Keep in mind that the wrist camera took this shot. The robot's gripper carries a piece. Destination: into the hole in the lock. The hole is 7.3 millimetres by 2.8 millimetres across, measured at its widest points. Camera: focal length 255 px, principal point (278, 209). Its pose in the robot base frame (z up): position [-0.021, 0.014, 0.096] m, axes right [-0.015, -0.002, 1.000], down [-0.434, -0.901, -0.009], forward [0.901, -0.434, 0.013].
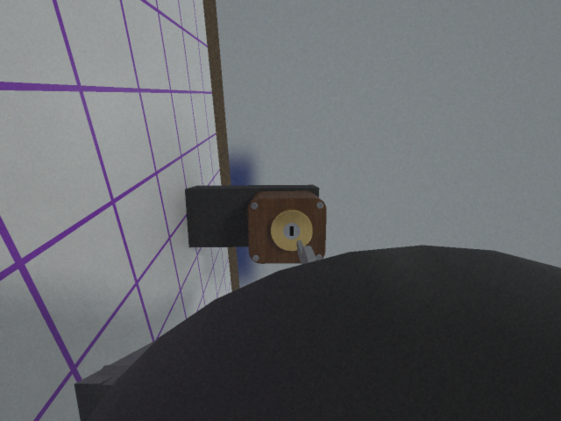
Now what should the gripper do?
Shift the piece 1.0 mm left and 4.0 mm down in the image. Then guide it straight in.
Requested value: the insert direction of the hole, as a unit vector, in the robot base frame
[0.96, -0.27, 0.00]
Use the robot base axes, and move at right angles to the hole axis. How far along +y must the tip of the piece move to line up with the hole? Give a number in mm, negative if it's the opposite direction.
-3.9
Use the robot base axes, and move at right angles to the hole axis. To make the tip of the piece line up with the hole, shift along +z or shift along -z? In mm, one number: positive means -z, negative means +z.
1.1
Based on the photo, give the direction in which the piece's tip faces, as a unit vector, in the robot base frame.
[0.96, -0.27, 0.00]
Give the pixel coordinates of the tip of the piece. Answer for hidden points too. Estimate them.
(298, 244)
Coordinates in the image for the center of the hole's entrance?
(291, 231)
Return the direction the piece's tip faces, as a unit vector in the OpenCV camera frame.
[-0.02, -0.18, 0.98]
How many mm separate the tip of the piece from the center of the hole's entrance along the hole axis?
Can't tell exactly at this size: probably 39 to 59 mm. A closer look would help.
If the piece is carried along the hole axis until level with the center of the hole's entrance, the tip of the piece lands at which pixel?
(293, 225)
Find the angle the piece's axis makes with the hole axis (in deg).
0.1 degrees
